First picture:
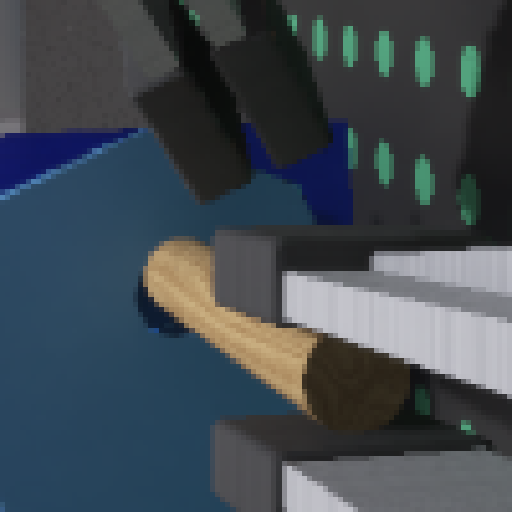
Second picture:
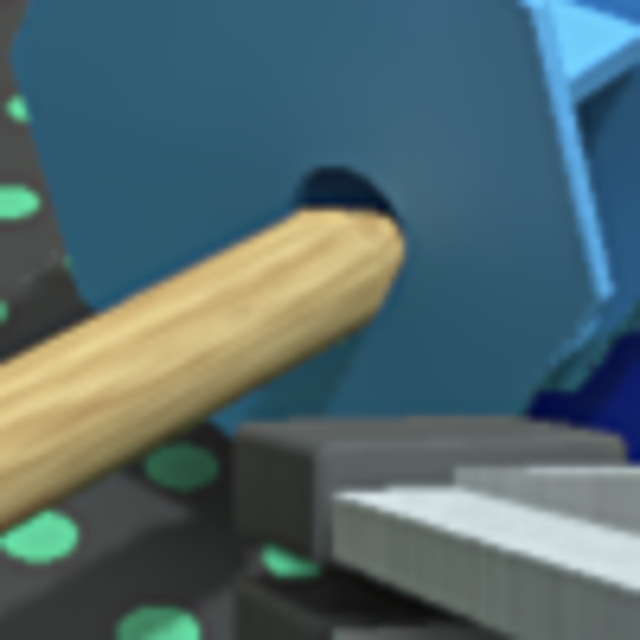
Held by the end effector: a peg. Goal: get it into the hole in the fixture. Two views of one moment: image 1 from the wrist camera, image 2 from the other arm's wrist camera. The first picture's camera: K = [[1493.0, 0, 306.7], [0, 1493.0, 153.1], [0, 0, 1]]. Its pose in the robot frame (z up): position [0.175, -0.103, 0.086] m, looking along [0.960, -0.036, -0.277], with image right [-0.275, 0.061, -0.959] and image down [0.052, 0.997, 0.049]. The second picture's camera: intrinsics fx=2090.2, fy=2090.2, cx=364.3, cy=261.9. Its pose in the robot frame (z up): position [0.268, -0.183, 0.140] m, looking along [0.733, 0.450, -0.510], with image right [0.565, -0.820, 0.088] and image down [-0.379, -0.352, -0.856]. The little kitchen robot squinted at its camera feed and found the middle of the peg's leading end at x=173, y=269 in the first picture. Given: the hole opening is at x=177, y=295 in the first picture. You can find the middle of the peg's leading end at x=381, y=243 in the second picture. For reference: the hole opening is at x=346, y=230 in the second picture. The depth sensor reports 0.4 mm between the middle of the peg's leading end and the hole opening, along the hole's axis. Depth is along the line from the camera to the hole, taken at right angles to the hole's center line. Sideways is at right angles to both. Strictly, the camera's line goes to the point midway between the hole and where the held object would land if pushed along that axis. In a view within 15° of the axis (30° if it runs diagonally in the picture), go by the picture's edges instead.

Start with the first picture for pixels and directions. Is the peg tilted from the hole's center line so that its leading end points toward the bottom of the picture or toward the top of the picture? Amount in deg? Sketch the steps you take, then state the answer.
Leading end at x=173, y=269
50 mm back along its center line: x=256, y=318
If it were straight, that would be at x=245, y=277
The difference has a component of 41.1 px toward the bottom of the picture
At about 7.69 px/mm, that's 41.1 / 7.69 = 5.3 mm
Its back end leans asin(5.3 / 50) = 6° that way, so its leading end points toward the top of the picture
Answer: up, 6°
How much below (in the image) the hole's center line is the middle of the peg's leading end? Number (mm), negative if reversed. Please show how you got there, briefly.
Leading end at x=173, y=269, hole at x=177, y=295
Gap along the axis ≈ 0.4 mm
Pushed straight in, it lands at x=172, y=269
Its miss has a component of 26.4 px toward the top of the picture
Scale that way ≈ 6.16 px/mm
Offset = 26.4 / 6.16 = 4.3 mm
Answer: -4.3
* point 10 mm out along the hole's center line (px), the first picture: x=189, y=298
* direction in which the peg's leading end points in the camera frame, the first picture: [-0.30, -0.06, 0.95]
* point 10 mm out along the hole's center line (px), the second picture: x=284, y=270
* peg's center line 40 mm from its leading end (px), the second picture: x=66, y=415
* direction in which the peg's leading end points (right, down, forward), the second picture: [0.65, -0.36, 0.67]
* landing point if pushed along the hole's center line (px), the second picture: x=383, y=242
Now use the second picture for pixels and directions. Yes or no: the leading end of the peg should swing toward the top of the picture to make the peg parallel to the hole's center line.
yes
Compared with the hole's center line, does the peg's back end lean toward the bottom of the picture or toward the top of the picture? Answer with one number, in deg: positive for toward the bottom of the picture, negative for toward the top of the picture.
-4
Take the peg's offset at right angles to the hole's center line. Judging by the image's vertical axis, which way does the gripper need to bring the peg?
Up
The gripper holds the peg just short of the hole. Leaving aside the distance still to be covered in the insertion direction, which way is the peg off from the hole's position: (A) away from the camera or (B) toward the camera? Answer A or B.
B
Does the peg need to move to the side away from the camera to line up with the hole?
Yes
